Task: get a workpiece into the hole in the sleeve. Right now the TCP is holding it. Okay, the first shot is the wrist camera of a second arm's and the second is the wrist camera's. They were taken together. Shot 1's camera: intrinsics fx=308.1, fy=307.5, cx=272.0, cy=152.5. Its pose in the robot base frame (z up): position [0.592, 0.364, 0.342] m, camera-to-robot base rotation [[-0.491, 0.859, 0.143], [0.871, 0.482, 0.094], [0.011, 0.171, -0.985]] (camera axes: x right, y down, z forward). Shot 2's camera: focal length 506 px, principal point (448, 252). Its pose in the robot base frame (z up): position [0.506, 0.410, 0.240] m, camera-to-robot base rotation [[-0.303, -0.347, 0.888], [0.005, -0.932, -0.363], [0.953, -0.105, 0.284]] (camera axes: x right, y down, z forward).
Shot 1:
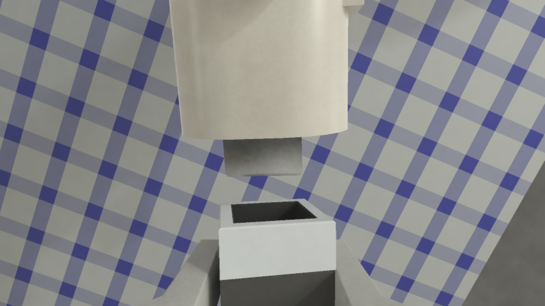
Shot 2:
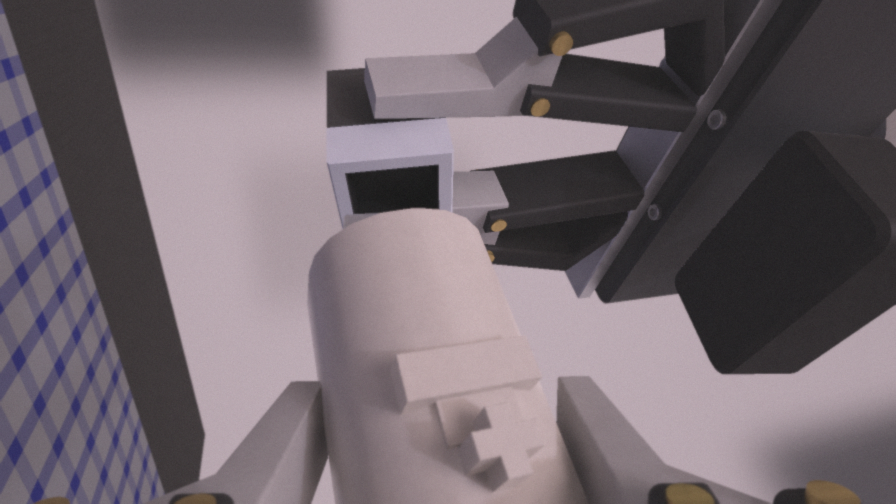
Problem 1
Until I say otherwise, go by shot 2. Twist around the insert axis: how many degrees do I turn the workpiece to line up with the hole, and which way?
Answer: 13°, counterclockwise
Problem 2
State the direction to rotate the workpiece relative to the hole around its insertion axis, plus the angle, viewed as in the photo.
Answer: counterclockwise, 13°
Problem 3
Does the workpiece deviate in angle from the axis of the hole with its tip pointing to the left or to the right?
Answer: left
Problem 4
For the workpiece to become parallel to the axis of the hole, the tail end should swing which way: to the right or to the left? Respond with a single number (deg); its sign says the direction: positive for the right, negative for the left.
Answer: -8
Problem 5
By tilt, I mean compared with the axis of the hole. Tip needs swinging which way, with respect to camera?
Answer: Away from the camera.
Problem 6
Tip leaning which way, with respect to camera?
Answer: Toward the camera.
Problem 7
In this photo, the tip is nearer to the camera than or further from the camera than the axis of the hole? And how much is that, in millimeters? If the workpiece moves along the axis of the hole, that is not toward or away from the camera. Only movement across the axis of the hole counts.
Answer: 0.1 mm further
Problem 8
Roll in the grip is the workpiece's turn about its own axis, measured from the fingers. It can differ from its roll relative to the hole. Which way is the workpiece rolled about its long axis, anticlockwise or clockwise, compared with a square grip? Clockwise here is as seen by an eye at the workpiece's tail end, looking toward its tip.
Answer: clockwise
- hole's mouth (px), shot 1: (269, 210)
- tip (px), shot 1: (267, 167)
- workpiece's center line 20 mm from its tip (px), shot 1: (263, 94)
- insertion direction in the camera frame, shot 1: [0.02, 1.00, 0.06]
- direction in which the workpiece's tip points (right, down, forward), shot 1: [0.04, 0.98, 0.19]
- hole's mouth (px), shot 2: (395, 201)
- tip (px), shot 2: (384, 240)
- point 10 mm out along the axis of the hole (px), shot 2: (399, 234)
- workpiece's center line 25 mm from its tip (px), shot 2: (410, 342)
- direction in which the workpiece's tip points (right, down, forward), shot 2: [-0.27, -0.78, 0.56]
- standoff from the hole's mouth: 11.3 mm
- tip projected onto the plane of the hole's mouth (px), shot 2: (380, 203)
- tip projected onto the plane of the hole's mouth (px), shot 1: (267, 207)
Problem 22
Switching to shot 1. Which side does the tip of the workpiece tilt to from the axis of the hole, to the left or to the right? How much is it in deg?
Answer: 2° right
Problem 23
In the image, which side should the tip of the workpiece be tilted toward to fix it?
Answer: Left
